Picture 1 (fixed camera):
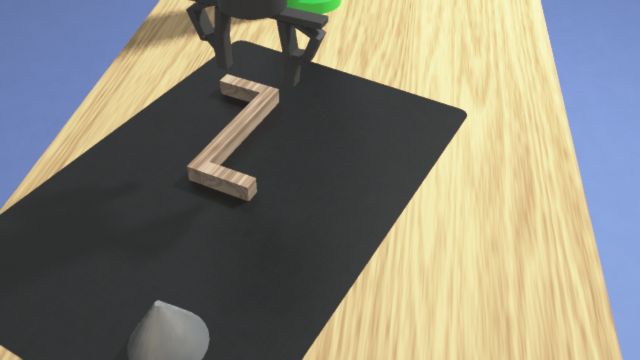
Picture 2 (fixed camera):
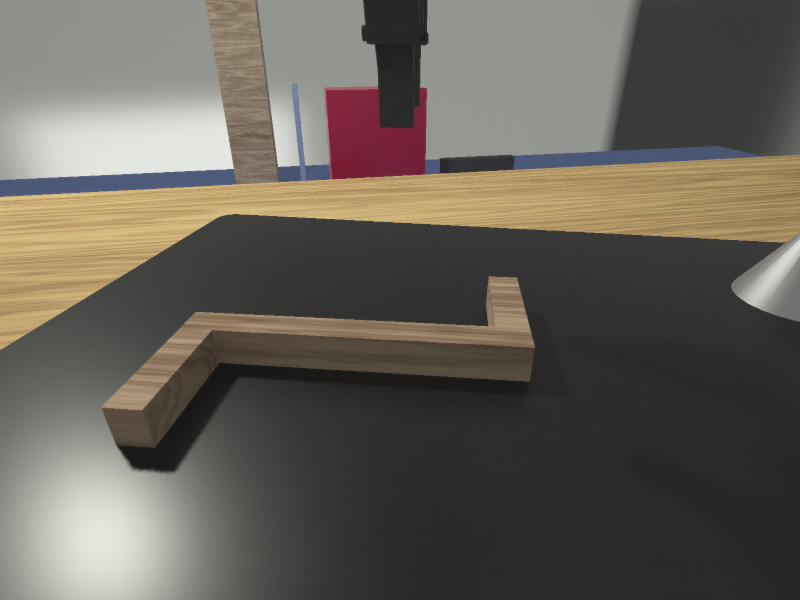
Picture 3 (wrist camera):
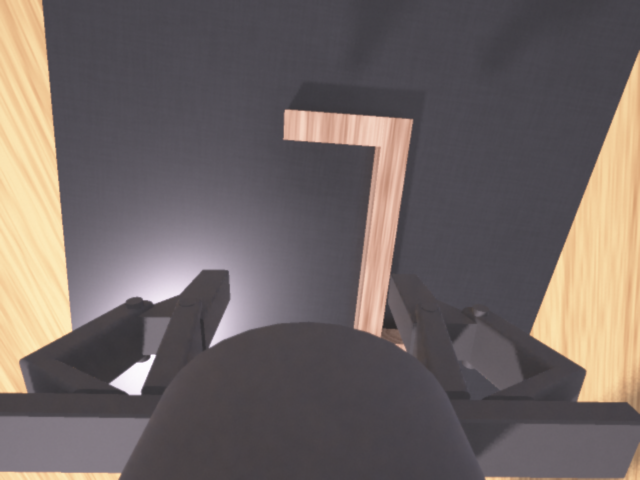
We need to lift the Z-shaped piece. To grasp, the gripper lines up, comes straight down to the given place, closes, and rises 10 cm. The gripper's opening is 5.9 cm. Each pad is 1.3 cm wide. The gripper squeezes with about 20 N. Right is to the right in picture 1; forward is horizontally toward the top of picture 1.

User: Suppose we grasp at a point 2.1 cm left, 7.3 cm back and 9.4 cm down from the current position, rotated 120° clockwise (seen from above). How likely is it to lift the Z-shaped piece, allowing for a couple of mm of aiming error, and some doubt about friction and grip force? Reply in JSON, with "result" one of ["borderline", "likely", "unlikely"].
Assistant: {"result": "unlikely"}
